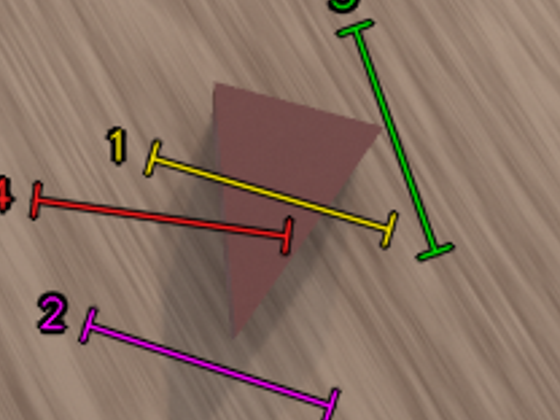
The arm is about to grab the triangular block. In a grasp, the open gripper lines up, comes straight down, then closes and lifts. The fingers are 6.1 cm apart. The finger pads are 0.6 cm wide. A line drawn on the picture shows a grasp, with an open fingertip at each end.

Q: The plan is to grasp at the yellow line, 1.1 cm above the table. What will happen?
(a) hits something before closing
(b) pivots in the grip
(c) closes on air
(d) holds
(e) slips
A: d
